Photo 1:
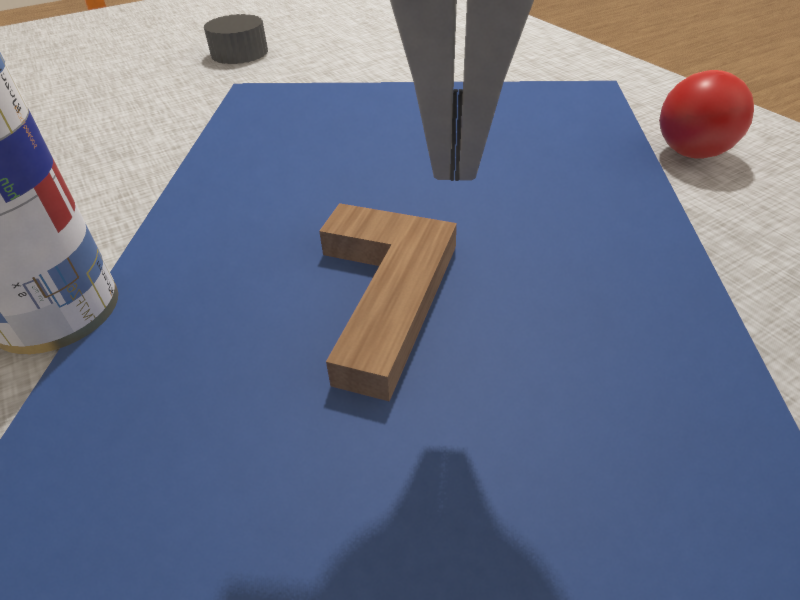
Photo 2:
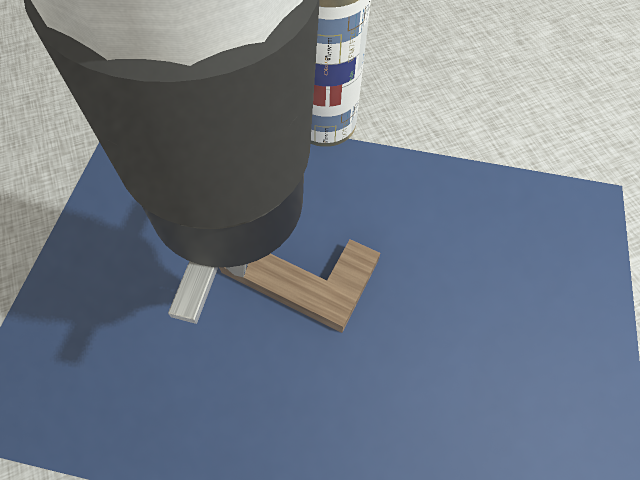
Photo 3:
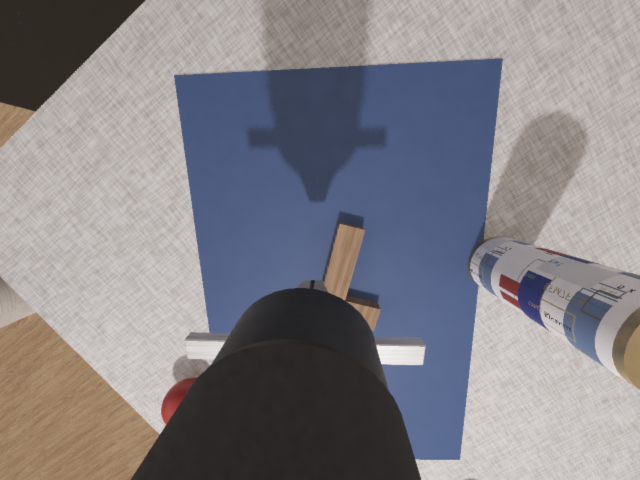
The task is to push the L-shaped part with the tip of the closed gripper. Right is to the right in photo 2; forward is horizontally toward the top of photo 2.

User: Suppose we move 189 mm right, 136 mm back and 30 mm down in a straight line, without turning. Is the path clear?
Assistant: Yes.
